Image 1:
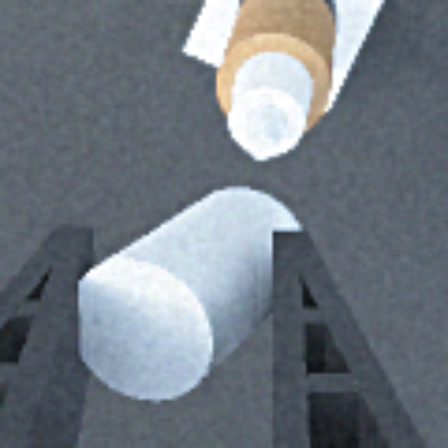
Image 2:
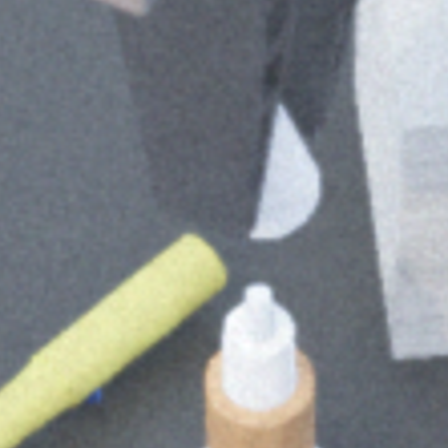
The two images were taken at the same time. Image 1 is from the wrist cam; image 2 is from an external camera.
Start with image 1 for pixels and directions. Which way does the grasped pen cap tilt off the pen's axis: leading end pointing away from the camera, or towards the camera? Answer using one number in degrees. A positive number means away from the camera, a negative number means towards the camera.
6

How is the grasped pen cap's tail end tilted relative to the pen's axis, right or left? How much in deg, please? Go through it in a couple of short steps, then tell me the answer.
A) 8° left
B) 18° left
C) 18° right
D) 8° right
Leading end at (245, 249)
30 mm back along its center line: (153, 320)
If it were straight, that would be at (222, 360)
The difference has a component of 75.5 px left
At about 8.32 px/mm, that's 75.5 / 8.32 = 9.1 mm
Its tail end leans asin(9.1 / 30) = 18° that way, so its leading end points right
So: B

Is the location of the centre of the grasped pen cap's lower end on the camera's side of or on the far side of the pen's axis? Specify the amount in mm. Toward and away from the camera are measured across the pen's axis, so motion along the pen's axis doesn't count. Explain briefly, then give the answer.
Image 1: leading end at (245, 249), pen at (261, 147)
Image 2: leading end at (269, 192), pen at (258, 294)
Let g be the gap along the axis, d the offset away from image 1's camera, and s the offset to the right in image 1
s ≈ 0.6 mm
In image 1 it looks 15.2 mm out along the axis: 0.41 g + 0.91 d = 15.2
In image 2 it looks 18.3 mm out along the axis: 0.6 g - 0.48 d + 0.64 s = 18.3
Solving: g = 31.8 mm, d = 2.4 mm
So: 2.4 mm to the far side
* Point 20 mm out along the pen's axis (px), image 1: (250, 199)
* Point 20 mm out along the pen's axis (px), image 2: (257, 228)
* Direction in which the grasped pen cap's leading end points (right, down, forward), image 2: [0.26, 0.38, 0.89]
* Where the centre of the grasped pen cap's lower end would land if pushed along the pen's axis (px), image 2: (270, 298)
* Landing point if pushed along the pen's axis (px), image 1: (262, 160)
